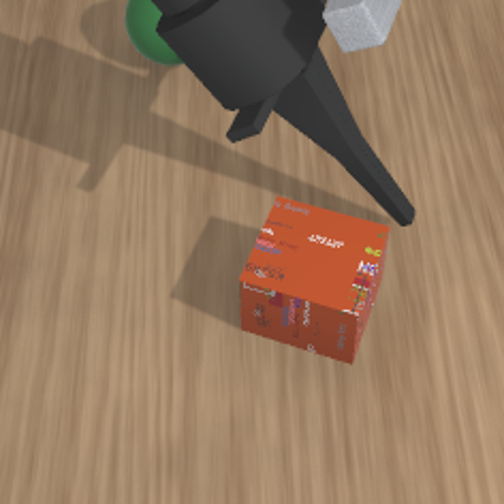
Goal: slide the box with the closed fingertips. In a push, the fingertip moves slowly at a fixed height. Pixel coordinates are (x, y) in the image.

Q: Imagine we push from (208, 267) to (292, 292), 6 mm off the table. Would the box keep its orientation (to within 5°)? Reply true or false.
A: true
